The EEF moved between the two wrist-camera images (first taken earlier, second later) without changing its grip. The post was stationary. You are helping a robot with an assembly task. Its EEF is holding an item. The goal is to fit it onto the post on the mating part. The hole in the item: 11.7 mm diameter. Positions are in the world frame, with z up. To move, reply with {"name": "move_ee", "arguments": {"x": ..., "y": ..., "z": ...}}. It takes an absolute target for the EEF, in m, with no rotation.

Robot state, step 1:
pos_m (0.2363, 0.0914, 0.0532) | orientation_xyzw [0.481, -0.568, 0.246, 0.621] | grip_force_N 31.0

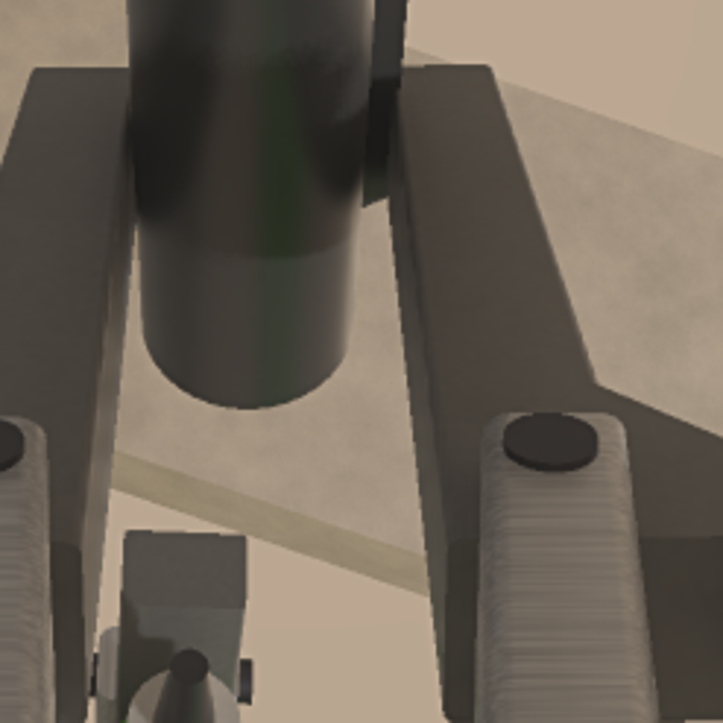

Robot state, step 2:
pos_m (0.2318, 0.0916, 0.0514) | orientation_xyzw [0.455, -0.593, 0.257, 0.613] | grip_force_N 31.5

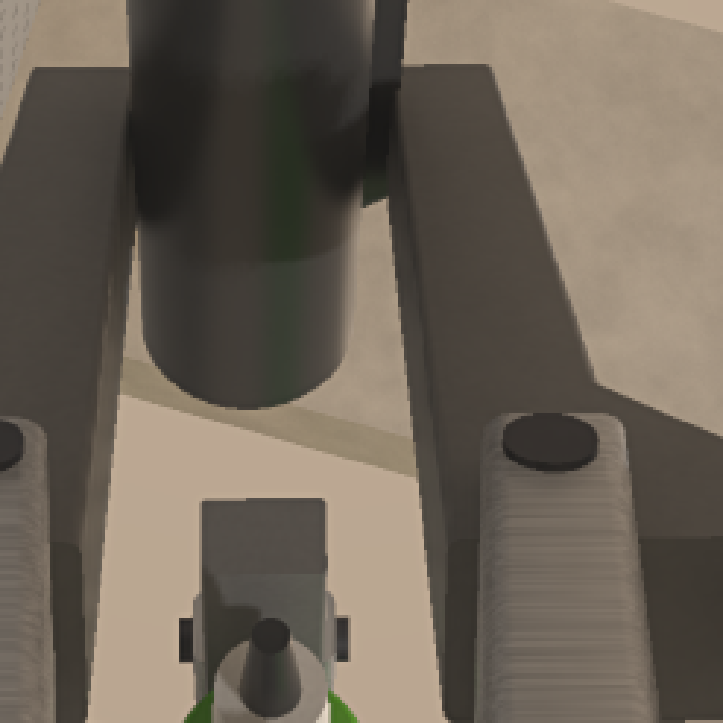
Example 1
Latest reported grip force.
31.5 N

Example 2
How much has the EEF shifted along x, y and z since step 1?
(-0.0045, 0.0002, -0.0018)
